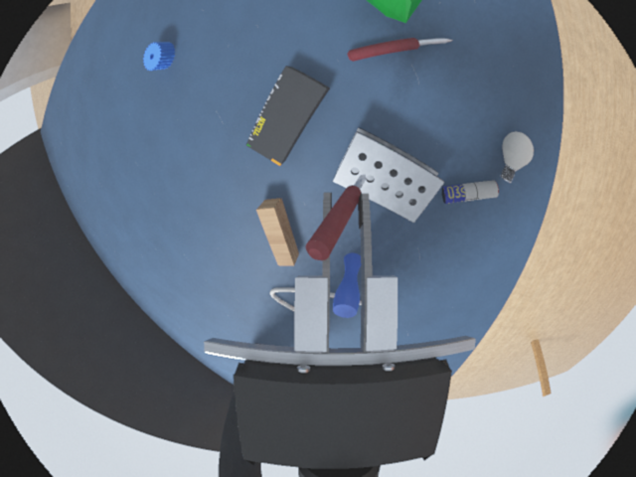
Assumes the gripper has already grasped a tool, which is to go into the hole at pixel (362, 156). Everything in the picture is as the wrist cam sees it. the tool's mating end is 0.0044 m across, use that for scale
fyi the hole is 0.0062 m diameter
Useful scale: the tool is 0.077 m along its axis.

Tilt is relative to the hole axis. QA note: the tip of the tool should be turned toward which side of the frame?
Left

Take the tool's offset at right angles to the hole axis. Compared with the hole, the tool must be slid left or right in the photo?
Left

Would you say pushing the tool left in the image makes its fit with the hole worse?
No

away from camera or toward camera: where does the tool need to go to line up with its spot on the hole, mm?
toward camera, 4 mm
